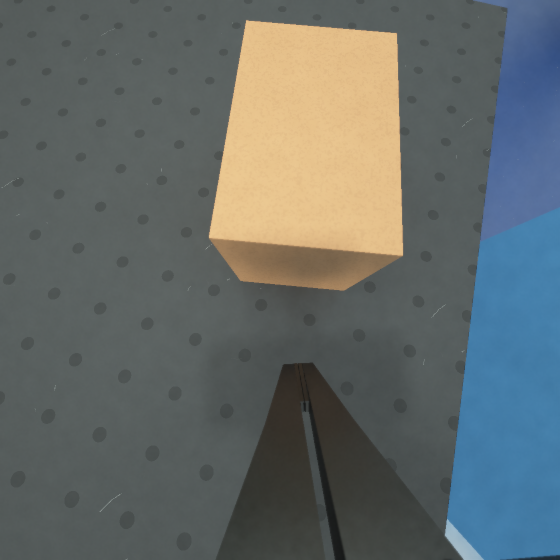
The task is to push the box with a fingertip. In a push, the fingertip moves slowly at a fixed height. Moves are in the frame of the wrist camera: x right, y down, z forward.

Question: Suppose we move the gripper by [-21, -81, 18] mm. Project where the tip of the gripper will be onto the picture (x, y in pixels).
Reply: [260, 221]

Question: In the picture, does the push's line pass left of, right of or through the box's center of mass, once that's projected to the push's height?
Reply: Left of it

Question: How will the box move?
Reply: It slides, and turns clockwise by about 10° (seen from above).

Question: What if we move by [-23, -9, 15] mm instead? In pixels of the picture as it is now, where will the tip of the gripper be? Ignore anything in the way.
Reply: [257, 341]

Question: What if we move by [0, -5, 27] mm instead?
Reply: [294, 343]
